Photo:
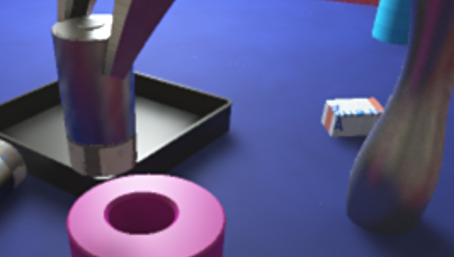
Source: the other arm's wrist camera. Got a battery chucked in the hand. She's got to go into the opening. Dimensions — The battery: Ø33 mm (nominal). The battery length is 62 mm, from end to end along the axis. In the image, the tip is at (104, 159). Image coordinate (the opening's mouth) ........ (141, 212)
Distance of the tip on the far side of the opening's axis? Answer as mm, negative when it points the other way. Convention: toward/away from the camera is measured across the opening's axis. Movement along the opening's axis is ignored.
5
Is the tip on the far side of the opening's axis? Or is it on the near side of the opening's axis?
Far side
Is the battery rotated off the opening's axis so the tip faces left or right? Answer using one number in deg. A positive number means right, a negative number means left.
0.0
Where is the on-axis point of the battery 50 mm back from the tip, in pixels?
(94, 54)
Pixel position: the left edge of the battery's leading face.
(70, 161)
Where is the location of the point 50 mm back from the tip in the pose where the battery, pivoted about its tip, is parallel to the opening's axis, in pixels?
(94, 54)
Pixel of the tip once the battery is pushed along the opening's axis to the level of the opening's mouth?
(108, 208)
